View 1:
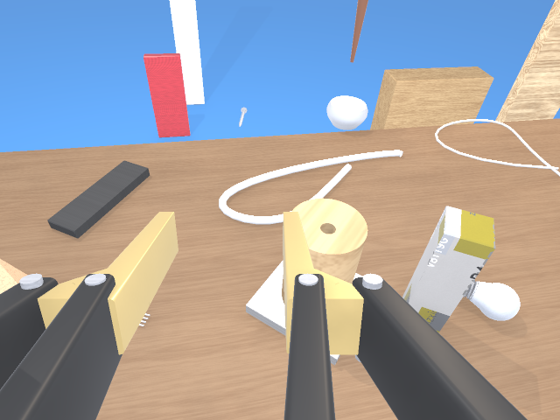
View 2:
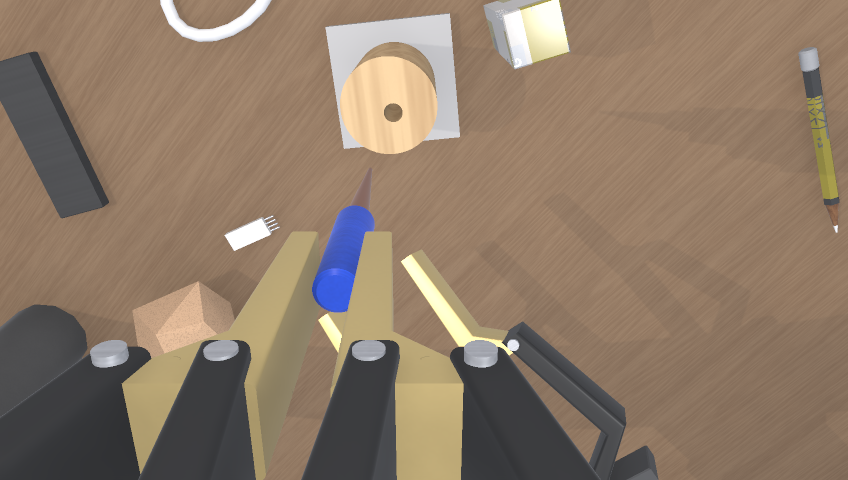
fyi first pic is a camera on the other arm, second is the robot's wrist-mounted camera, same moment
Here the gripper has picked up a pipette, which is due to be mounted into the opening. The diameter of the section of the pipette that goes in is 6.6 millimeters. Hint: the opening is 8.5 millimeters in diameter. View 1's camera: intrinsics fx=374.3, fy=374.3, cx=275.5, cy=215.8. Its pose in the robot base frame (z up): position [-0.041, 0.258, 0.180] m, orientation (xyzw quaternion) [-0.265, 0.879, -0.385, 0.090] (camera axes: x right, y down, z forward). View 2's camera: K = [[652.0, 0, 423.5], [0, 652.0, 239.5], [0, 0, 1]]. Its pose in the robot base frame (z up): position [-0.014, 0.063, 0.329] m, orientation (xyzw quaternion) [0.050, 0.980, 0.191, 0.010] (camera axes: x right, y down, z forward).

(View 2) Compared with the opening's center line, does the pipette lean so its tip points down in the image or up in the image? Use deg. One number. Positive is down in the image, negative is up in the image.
0
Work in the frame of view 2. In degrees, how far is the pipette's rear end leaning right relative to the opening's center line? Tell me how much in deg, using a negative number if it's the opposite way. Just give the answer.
0
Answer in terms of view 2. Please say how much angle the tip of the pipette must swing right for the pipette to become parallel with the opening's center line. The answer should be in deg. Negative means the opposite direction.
0
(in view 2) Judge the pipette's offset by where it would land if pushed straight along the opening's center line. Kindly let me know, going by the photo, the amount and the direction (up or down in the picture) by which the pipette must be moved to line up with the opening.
Up, 1.0 mm
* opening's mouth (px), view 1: (328, 228)
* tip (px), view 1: (351, 61)
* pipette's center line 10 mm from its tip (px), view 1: (356, 33)
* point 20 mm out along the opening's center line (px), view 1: (333, 200)
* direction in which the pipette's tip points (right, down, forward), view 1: [-0.05, 0.73, 0.69]
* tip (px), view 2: (370, 169)
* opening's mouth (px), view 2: (393, 112)
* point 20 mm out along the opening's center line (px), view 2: (391, 122)
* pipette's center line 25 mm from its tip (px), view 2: (363, 193)
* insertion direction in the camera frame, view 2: [0.00, -0.38, 0.93]
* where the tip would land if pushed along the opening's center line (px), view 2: (385, 114)
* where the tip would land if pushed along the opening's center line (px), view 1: (321, 226)
